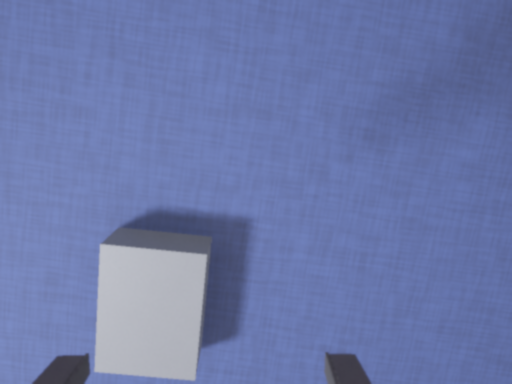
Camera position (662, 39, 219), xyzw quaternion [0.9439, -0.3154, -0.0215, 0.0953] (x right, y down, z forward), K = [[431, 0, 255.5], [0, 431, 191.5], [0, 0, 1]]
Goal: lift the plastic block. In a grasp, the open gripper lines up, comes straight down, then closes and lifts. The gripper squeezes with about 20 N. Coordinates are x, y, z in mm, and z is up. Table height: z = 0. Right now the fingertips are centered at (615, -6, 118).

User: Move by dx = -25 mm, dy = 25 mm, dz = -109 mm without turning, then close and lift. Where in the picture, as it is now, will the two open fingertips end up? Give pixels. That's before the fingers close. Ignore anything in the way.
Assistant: (96, 227) and (217, 227)

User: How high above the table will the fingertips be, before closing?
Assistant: 9 mm

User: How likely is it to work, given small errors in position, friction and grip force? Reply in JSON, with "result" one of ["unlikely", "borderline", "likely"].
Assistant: {"result": "unlikely"}

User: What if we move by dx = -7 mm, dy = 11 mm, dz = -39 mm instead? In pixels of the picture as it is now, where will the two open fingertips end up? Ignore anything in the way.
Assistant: (94, 285) and (269, 284)
